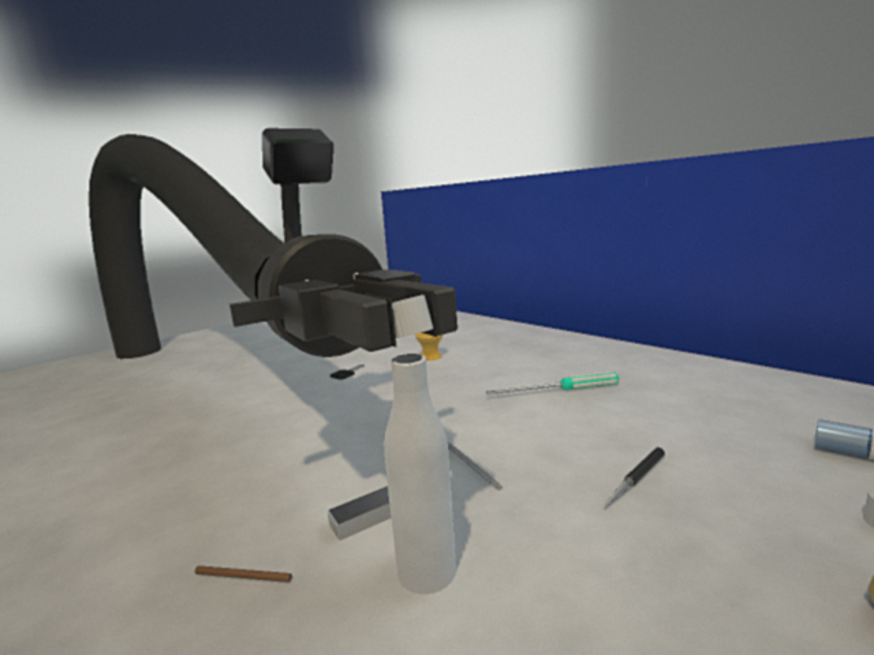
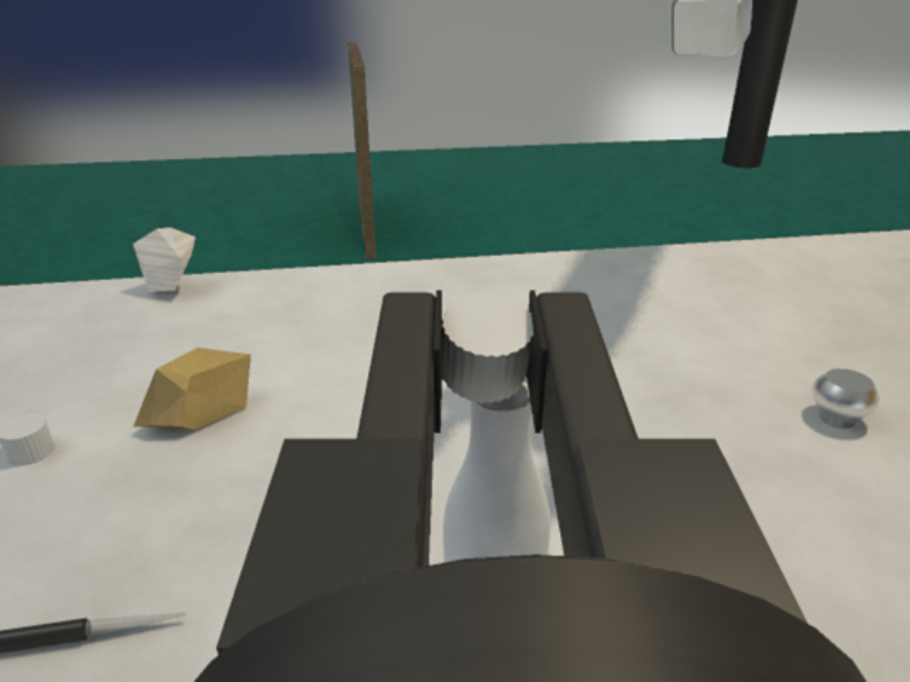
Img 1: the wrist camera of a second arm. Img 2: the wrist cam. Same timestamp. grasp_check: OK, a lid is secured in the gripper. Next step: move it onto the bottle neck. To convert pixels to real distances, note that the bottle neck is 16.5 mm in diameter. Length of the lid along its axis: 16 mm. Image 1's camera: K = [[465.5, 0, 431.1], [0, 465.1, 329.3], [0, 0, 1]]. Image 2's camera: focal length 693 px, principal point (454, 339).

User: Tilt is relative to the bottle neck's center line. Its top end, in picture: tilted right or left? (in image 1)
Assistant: left
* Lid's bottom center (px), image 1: (411, 333)
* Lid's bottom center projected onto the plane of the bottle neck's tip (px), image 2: (482, 403)
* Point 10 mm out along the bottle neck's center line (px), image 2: (503, 359)
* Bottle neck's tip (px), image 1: (408, 358)
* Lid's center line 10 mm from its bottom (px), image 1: (405, 313)
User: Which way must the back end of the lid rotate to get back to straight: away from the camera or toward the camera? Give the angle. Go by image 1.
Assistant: Toward the camera, 13°
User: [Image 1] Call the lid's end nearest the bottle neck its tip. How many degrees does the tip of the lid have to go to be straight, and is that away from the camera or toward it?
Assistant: 13°, away from the camera
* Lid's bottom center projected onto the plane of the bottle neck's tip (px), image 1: (412, 353)
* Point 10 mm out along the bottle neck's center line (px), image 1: (406, 338)
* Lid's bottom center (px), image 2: (482, 369)
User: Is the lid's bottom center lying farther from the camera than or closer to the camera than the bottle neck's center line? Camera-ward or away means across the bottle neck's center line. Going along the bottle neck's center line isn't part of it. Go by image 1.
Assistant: Farther
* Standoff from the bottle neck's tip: 10.1 mm
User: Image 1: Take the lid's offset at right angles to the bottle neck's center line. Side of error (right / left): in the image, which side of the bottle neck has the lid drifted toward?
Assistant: Right
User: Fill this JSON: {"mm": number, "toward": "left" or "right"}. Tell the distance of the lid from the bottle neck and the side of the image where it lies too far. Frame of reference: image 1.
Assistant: {"mm": 2.3, "toward": "right"}
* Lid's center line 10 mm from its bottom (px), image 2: (486, 341)
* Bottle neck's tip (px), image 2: (502, 391)
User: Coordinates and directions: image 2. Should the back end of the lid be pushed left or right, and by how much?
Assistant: Left, 4°
